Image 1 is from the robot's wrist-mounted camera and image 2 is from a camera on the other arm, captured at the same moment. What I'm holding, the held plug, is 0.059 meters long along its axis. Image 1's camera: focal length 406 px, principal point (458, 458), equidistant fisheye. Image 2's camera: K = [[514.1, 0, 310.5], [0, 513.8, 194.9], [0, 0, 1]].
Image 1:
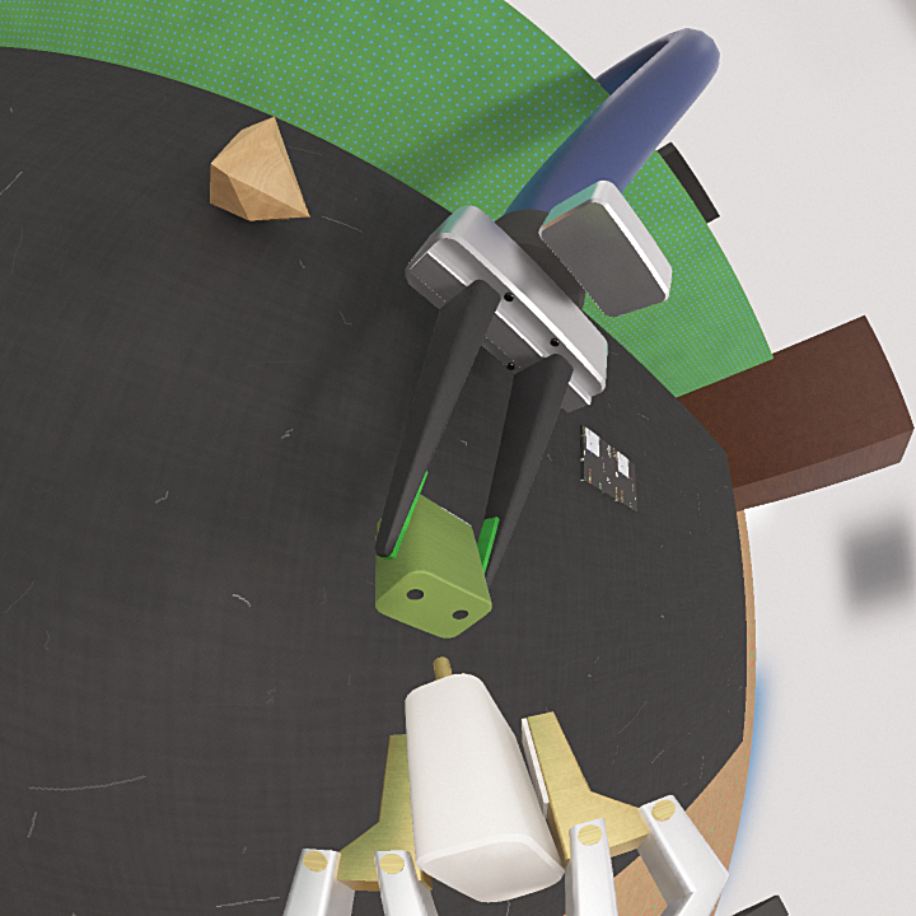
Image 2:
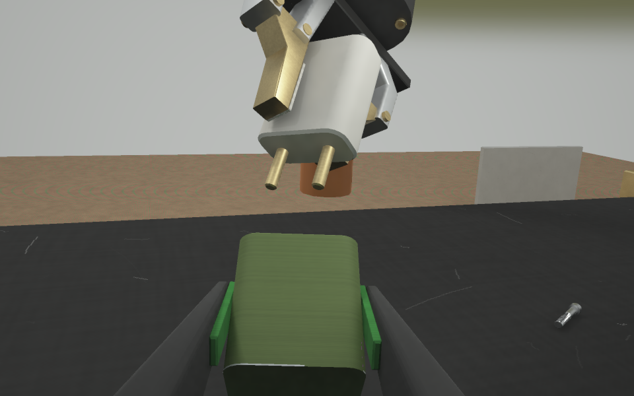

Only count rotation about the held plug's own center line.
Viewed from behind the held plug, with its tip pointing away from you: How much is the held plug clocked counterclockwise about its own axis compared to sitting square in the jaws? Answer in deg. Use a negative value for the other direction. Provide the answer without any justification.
16.1
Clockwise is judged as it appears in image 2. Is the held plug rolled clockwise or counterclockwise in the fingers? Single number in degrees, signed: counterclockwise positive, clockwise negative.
-16.1
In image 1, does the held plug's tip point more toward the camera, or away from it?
away
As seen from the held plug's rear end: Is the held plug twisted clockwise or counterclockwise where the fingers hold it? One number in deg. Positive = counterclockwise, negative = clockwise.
16.1
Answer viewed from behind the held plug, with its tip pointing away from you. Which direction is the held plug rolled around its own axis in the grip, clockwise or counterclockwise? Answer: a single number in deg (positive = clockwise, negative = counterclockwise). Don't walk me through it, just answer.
-16.1
